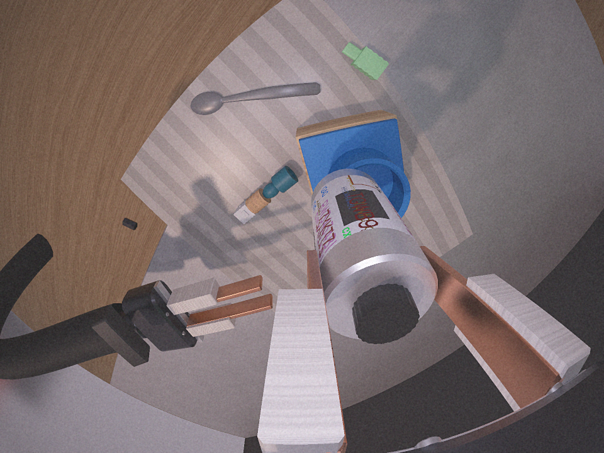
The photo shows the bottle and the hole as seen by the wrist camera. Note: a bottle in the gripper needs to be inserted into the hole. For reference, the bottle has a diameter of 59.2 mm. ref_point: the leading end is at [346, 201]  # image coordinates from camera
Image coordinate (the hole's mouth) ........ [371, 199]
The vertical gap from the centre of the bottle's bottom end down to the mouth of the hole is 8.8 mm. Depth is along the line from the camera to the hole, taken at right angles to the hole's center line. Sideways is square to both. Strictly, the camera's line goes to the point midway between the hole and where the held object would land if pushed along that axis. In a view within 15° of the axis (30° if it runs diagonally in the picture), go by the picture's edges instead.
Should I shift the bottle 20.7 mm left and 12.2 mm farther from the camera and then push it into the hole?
No. That move goes the wrong way. Move the bottle 20.7 mm right and 12.2 mm farther from the camera. Then guide it straight in.
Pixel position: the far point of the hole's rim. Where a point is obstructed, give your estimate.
[382, 226]
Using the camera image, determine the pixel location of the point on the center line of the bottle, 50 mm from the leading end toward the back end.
[358, 233]
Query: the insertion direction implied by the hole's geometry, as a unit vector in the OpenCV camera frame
[0.01, -0.51, 0.86]
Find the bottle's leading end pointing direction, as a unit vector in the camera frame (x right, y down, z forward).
[-0.01, -0.51, 0.86]
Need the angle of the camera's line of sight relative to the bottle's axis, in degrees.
27°
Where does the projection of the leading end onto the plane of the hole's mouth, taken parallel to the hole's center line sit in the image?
[344, 197]
